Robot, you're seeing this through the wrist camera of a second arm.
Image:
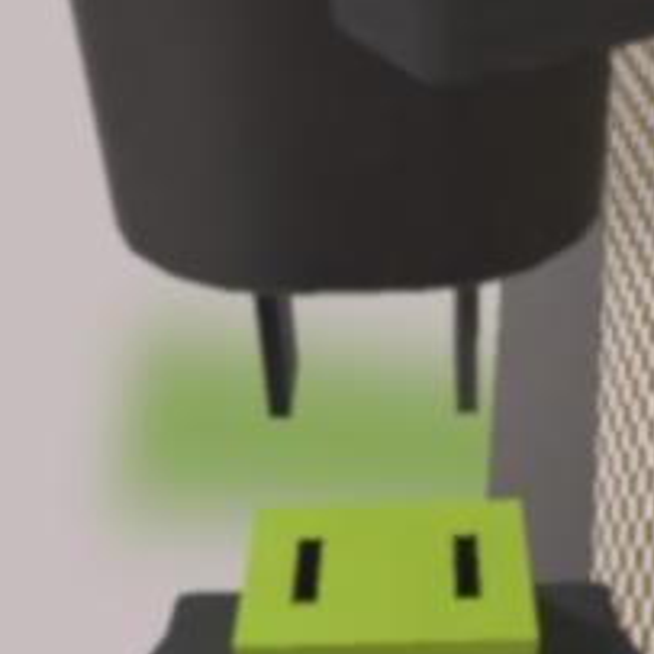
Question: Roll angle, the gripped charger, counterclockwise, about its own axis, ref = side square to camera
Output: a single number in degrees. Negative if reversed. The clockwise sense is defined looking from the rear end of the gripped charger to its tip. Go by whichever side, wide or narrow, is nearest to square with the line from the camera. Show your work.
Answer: Across its tip, its midline runs from (274,394) to (475,389)
Square to the camera, that would run from (273,398) to (475,385)
So it's rolled about 4° clockwise
So: -4
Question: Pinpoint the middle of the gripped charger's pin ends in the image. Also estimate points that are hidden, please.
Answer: (375,391)
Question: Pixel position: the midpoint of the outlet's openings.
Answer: (387,567)
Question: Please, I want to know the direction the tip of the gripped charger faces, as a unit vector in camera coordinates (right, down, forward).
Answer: [0.02, 0.84, 0.54]
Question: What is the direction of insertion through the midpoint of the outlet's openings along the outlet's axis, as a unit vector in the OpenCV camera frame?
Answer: [0.02, 0.84, 0.54]
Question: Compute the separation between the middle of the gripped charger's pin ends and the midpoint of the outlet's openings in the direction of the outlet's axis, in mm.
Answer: 17.8
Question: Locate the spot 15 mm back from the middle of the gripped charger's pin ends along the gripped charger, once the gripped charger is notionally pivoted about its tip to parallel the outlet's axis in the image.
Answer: (364,201)
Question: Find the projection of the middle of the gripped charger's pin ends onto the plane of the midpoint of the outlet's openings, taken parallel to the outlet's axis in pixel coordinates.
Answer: (385,569)
